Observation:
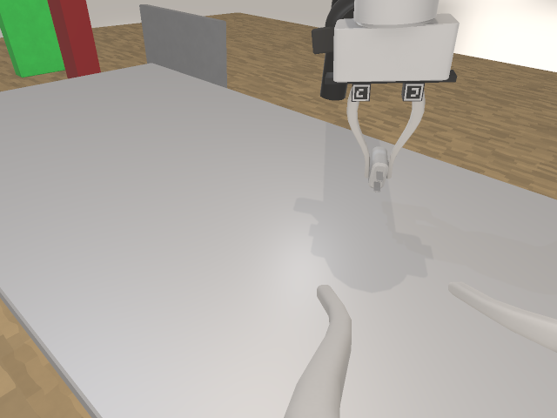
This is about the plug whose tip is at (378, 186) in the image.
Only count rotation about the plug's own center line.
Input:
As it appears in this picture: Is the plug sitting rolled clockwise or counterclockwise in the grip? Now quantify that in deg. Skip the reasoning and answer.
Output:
7.3 degrees clockwise
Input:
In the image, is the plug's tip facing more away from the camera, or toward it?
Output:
toward
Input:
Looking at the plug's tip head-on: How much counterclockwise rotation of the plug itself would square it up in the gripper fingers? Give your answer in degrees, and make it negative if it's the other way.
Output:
7.3
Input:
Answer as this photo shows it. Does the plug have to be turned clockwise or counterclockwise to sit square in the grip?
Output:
counterclockwise
